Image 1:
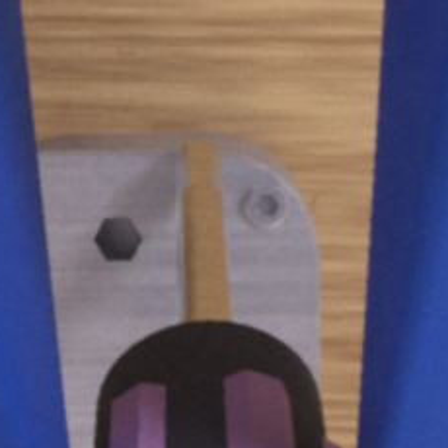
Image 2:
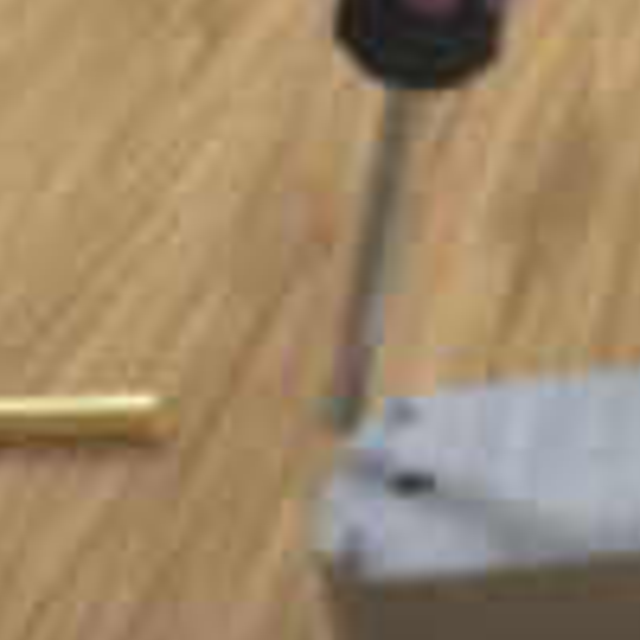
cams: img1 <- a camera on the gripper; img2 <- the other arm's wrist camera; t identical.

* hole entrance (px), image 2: (411, 483)
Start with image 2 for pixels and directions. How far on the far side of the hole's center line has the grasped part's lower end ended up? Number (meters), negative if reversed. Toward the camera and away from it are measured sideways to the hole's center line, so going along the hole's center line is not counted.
0.010
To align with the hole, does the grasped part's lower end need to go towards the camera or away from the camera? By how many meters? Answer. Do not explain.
towards, 0.010 m
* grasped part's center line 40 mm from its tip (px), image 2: (410, 66)
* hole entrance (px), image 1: (118, 239)
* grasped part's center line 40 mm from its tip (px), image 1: (208, 396)
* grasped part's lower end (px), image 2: (340, 428)
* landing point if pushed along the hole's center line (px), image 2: (344, 451)
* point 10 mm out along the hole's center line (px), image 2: (394, 393)
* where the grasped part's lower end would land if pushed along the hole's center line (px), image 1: (199, 154)
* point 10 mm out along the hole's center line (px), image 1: (109, 256)
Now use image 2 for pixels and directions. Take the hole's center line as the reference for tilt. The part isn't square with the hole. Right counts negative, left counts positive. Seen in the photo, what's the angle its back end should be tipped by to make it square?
20°
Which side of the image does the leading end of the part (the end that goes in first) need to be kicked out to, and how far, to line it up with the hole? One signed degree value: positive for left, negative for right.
-20°
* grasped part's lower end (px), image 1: (199, 157)
